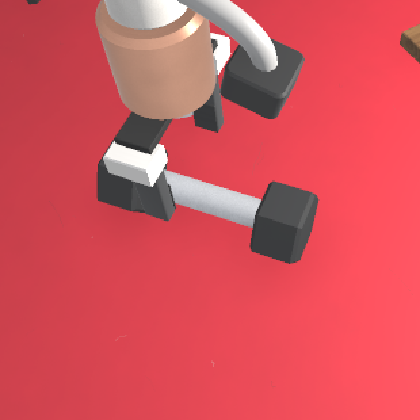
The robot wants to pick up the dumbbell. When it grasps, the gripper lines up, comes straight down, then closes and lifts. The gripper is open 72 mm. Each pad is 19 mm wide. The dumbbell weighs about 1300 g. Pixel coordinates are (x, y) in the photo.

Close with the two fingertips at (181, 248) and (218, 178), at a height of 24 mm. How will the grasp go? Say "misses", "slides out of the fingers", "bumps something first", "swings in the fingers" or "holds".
holds
